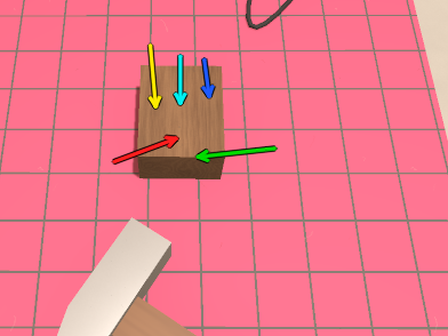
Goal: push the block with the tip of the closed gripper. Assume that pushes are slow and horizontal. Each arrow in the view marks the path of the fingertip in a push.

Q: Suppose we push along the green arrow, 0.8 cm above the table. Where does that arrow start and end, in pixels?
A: From (274, 148) to (198, 156)

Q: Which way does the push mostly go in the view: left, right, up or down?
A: left

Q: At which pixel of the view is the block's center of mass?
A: (180, 122)

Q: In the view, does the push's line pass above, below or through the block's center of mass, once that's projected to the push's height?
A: Below it

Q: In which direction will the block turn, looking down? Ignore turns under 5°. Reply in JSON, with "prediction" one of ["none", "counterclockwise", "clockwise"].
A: {"prediction": "clockwise"}
